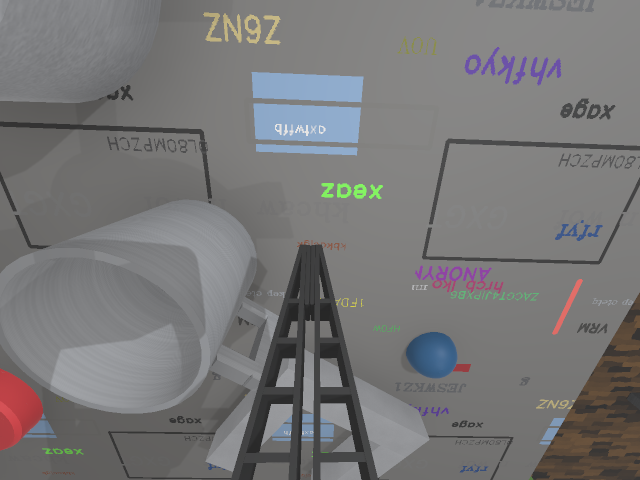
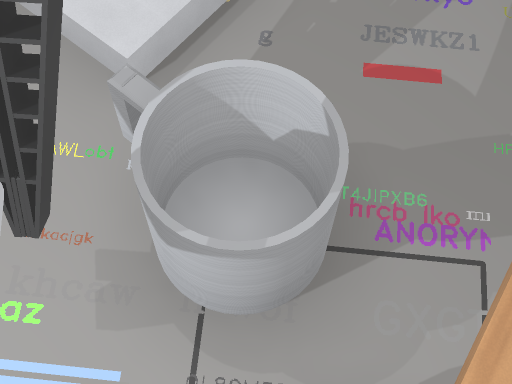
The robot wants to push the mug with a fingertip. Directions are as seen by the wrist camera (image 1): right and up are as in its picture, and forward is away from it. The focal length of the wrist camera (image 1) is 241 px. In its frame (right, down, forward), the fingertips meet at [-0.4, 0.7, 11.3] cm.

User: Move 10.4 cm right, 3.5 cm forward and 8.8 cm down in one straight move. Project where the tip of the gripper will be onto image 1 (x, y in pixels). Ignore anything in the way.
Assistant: [483, 395]

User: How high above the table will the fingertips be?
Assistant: 5.2 cm

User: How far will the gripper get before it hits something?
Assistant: All the way

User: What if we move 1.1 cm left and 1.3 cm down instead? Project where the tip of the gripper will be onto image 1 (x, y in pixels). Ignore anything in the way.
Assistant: [288, 282]

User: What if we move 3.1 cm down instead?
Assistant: [311, 321]

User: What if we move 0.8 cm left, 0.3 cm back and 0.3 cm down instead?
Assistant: [293, 262]

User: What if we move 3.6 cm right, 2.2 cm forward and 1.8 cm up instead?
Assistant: [376, 220]
